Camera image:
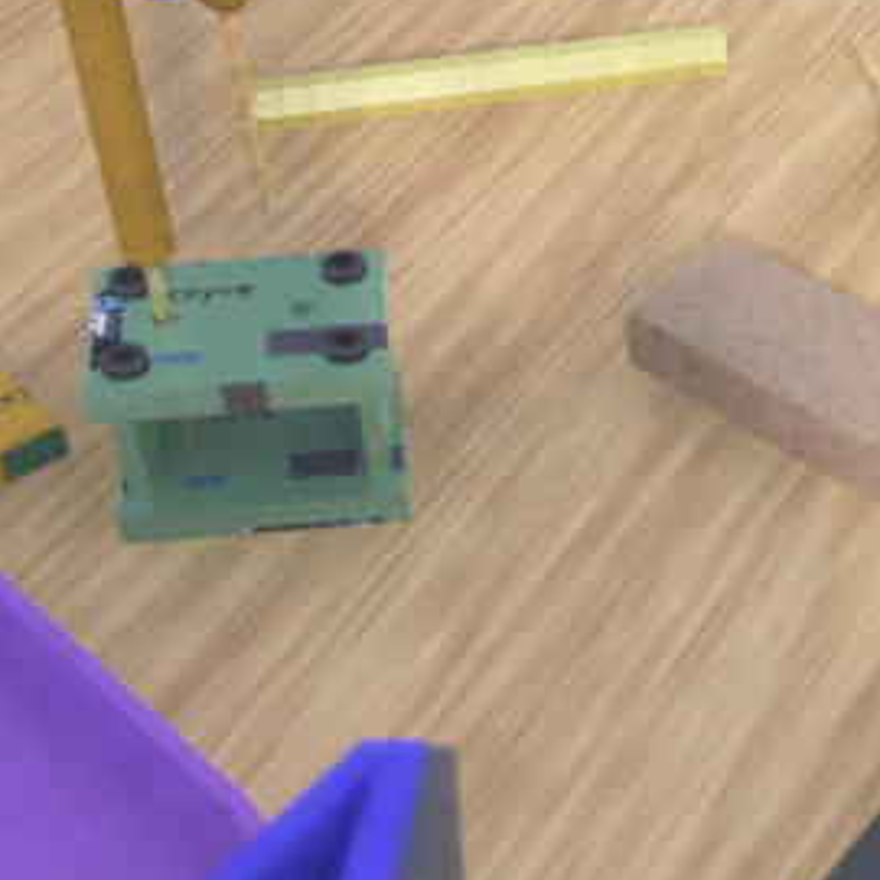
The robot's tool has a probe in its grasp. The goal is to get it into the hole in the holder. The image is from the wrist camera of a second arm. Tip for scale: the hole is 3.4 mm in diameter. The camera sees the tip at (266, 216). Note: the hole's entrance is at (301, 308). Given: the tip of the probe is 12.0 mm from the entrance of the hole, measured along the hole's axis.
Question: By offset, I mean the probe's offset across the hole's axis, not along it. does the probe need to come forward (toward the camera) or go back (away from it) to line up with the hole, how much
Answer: forward, 4.3 mm
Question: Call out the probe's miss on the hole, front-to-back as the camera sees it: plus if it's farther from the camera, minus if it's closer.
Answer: +4.3 mm
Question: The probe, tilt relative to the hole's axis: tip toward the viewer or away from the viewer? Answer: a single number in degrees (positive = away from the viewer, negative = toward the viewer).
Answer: 0
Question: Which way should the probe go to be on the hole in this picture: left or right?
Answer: right
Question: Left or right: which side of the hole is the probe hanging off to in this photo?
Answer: left
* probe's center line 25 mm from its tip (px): (233, 40)
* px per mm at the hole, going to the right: 7.4
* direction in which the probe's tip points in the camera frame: [-0.01, 0.66, 0.75]
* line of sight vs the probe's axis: 59°
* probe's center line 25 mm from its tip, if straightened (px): (233, 40)
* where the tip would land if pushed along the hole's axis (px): (280, 293)
